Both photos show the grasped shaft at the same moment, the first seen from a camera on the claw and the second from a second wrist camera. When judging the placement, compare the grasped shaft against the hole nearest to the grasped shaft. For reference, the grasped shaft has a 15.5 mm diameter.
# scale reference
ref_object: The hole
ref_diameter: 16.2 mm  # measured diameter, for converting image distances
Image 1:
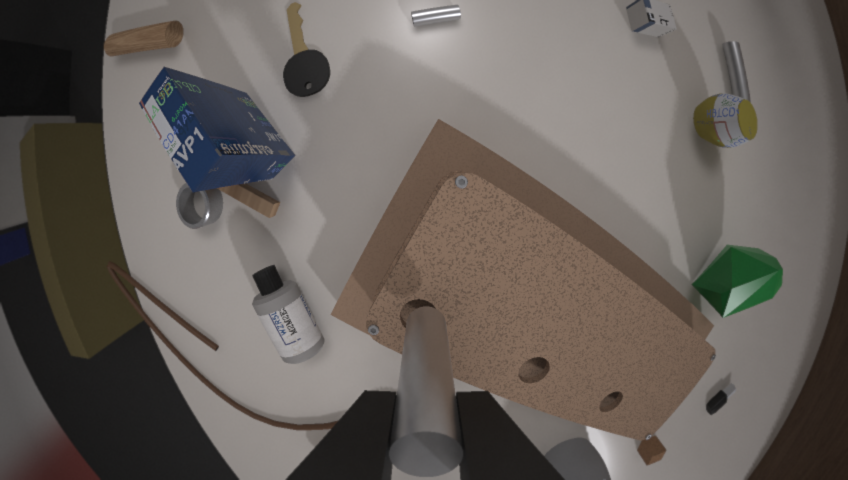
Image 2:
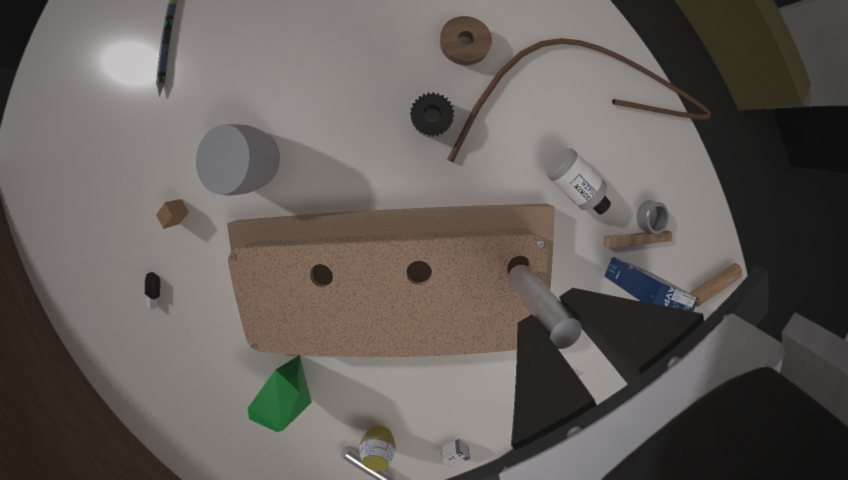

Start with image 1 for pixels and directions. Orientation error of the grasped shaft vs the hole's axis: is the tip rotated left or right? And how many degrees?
1° right
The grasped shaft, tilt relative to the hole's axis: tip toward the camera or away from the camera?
Away
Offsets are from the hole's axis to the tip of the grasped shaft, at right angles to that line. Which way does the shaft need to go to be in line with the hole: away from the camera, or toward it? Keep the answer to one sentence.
It needs to go away from the camera.
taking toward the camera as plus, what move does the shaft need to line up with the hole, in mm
-1.3 mm
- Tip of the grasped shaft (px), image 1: [426, 324]
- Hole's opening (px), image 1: [418, 316]
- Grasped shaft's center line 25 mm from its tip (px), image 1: [426, 357]
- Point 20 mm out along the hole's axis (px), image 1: [418, 341]
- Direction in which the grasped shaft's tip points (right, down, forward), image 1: [0.01, -0.17, 0.98]
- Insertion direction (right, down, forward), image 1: [0.00, -0.24, 0.97]
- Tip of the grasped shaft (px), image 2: [520, 276]
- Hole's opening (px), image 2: [519, 267]
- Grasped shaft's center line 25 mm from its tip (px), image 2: [533, 293]
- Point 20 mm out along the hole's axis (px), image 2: [528, 278]
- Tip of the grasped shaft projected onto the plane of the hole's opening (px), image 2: [516, 271]
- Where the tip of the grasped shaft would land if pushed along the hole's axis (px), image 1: [426, 313]
